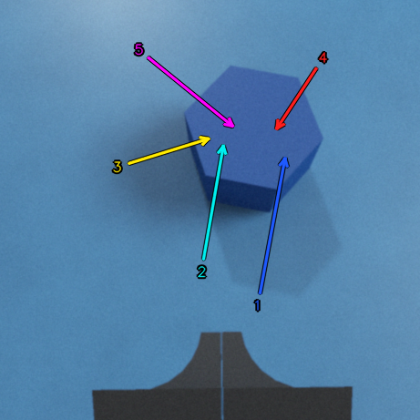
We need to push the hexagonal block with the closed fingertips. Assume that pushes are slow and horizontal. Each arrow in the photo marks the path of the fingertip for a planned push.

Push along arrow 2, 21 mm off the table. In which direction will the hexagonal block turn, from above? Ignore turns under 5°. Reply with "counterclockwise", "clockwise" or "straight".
clockwise
